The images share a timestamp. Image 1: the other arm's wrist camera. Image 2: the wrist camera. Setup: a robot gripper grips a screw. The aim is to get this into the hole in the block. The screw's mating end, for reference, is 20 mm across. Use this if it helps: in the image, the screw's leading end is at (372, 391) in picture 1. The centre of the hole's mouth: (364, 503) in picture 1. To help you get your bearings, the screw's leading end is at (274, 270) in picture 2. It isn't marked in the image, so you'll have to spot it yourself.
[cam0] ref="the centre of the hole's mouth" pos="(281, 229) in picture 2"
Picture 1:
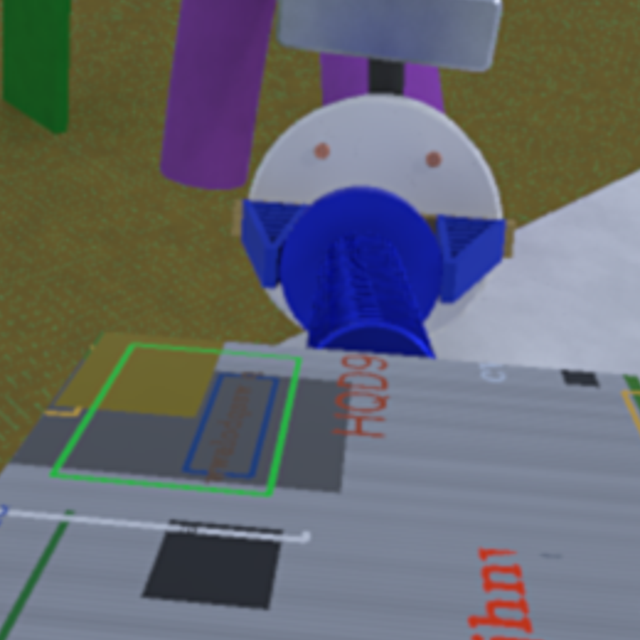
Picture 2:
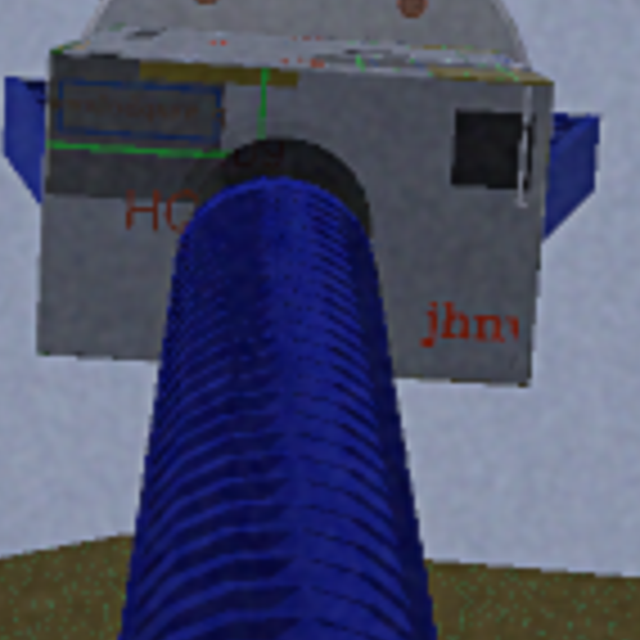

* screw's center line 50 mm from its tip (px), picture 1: (364, 313)
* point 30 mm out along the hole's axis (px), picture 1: (371, 379)
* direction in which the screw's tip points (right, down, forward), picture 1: [-0.02, 0.12, -0.99]
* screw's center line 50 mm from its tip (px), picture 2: (276, 525)
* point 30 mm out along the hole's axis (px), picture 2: (274, 278)
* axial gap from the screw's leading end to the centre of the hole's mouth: 26.2 mm
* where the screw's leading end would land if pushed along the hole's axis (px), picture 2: (280, 228)
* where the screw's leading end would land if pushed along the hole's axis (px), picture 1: (365, 502)

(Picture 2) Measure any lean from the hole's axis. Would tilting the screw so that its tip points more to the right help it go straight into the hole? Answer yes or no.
yes

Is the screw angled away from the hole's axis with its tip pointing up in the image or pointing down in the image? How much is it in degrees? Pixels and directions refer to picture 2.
up, 11 degrees
